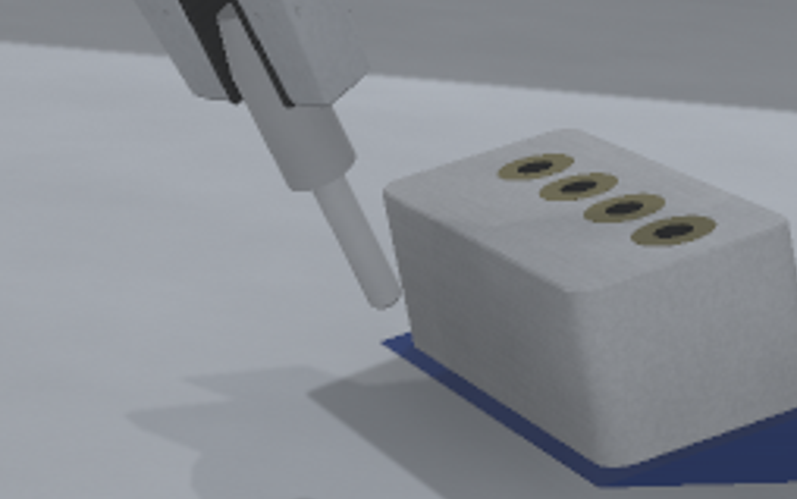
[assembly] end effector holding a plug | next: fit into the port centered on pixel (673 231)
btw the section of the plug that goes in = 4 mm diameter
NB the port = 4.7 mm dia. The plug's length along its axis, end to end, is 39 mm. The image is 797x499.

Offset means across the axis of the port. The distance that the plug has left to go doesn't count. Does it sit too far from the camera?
No.
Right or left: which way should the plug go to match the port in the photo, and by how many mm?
Right, 33.2 mm
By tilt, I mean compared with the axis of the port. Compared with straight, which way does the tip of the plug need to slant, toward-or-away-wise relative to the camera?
Toward the camera
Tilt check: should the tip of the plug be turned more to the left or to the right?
left
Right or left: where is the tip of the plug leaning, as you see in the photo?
right
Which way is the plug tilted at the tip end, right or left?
Right
